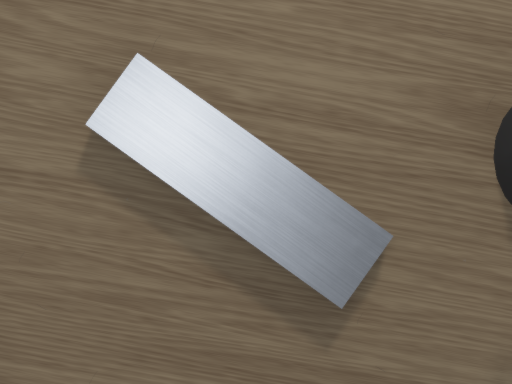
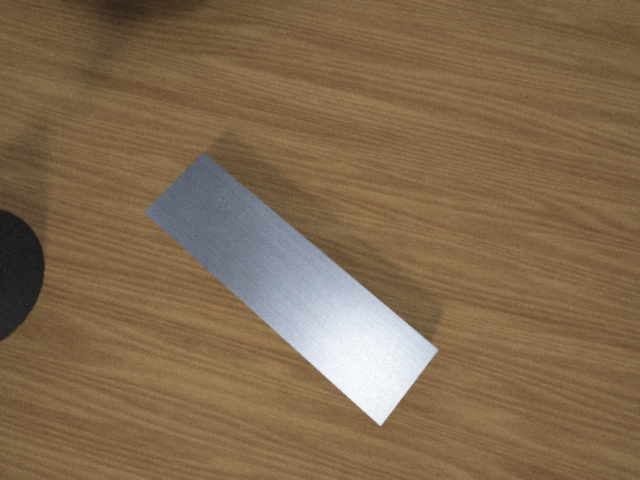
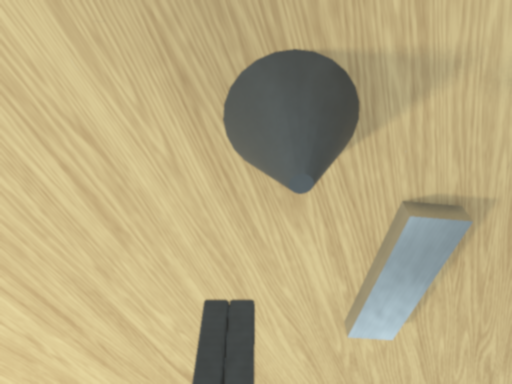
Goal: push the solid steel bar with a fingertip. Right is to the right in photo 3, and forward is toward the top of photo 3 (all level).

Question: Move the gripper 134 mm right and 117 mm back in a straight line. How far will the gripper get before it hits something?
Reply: All the way
